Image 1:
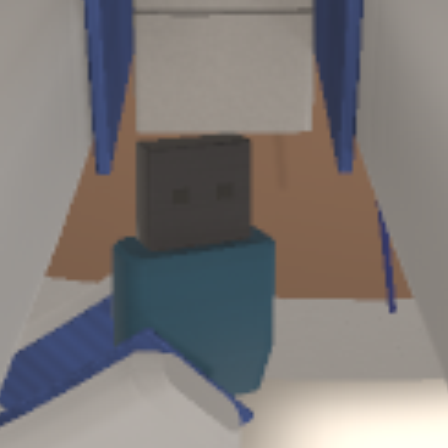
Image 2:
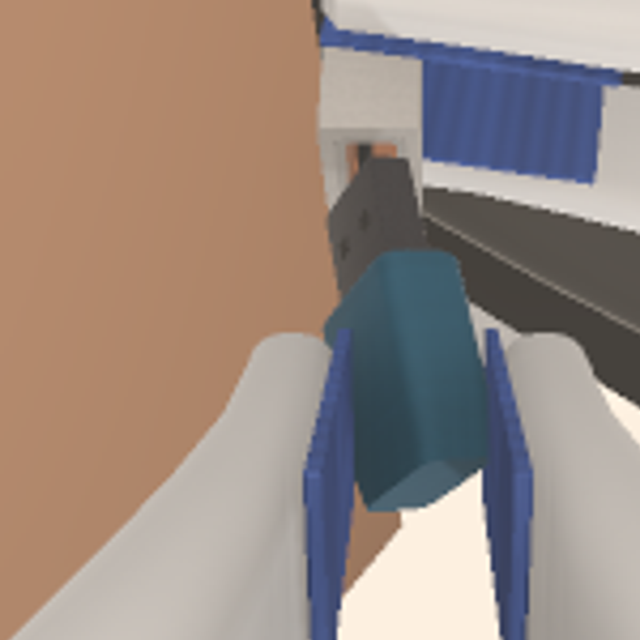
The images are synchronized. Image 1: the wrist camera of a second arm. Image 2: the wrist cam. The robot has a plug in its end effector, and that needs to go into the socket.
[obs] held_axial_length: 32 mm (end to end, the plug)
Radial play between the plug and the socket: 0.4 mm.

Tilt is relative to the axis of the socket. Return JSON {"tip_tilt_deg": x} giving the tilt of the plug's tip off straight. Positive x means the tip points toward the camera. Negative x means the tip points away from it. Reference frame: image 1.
{"tip_tilt_deg": -11.2}
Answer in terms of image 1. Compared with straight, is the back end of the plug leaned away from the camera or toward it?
Toward the camera
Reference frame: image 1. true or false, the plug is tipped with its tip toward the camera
false
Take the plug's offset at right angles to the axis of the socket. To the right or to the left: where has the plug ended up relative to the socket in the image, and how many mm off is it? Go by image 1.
To the left, 3.2 mm
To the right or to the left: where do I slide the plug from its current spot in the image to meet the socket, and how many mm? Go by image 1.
To the right, 3.2 mm
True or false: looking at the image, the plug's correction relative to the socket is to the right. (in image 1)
True
